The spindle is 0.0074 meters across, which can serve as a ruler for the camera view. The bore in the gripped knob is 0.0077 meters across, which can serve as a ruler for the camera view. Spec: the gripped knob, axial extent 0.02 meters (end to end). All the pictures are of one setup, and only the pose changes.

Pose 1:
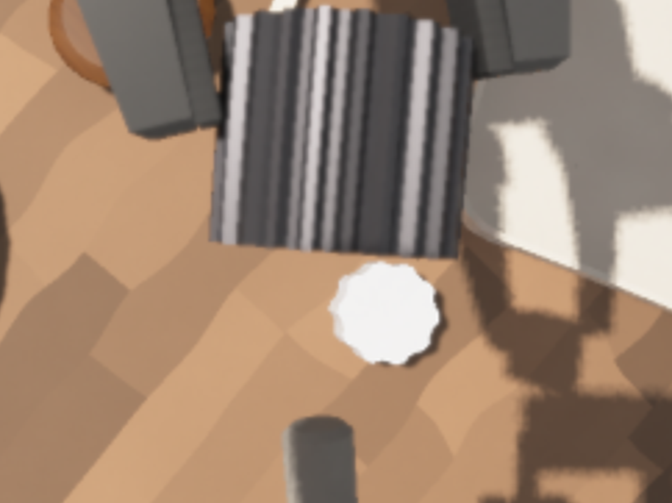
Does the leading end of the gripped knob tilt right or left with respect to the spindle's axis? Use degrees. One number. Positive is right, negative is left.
-8
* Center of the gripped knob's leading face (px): (333, 247)
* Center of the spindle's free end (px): (317, 423)

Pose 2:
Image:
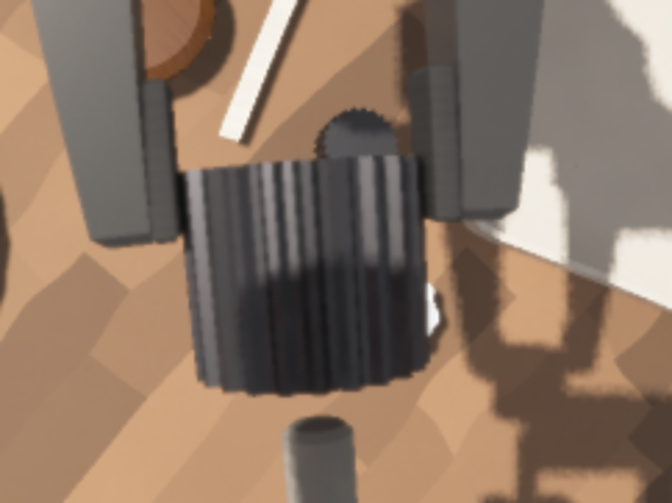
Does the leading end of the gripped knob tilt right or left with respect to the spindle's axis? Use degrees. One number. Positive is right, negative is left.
0
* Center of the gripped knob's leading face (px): (312, 365)
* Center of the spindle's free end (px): (317, 423)

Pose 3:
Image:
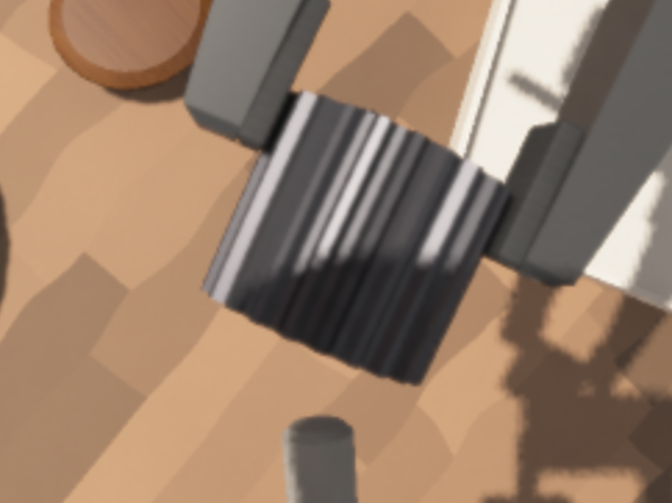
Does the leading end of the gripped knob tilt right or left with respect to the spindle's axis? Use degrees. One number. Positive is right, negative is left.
-28
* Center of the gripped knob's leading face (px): (312, 332)
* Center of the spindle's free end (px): (317, 423)

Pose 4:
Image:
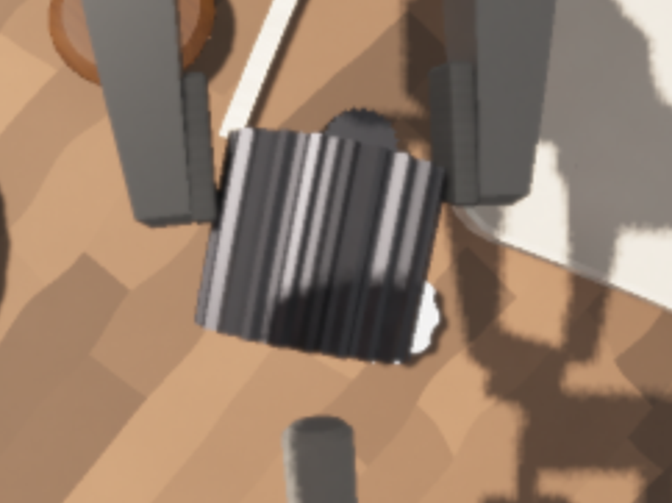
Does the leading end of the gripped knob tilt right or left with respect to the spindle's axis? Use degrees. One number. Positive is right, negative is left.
-15
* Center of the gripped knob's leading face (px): (302, 338)
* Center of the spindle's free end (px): (317, 423)

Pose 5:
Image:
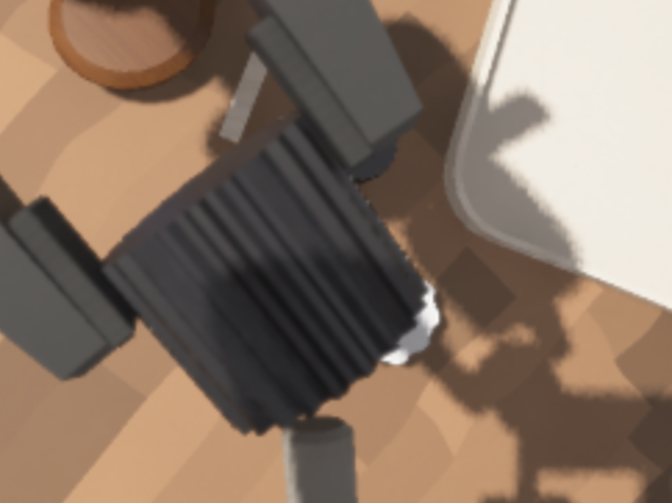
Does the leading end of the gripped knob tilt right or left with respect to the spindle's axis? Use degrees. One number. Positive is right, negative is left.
32
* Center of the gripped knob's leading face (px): (326, 351)
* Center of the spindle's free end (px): (317, 423)

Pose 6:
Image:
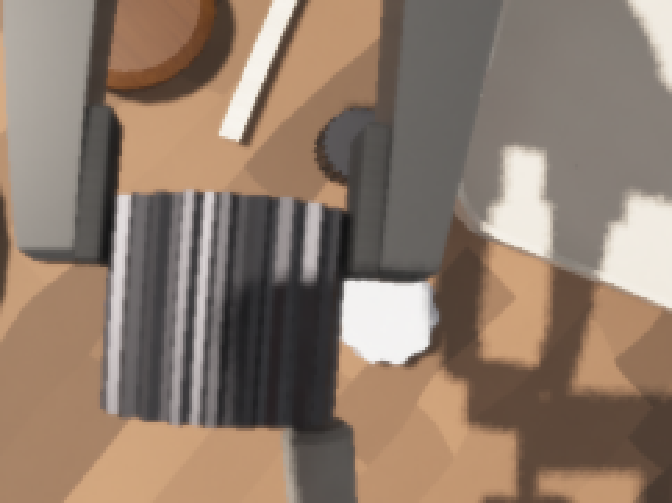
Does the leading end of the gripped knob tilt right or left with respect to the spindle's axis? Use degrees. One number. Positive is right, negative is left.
-9
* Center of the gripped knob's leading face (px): (217, 411)
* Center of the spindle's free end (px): (317, 423)

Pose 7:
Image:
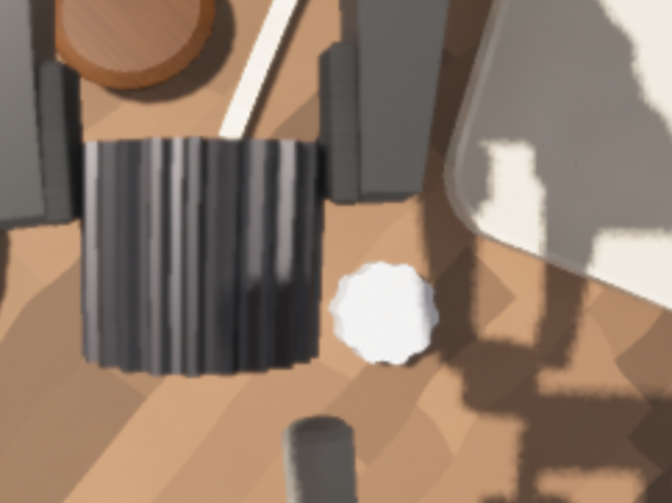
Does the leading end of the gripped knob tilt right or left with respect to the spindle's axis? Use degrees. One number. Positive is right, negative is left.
-6
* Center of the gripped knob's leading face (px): (201, 350)
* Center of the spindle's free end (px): (317, 423)
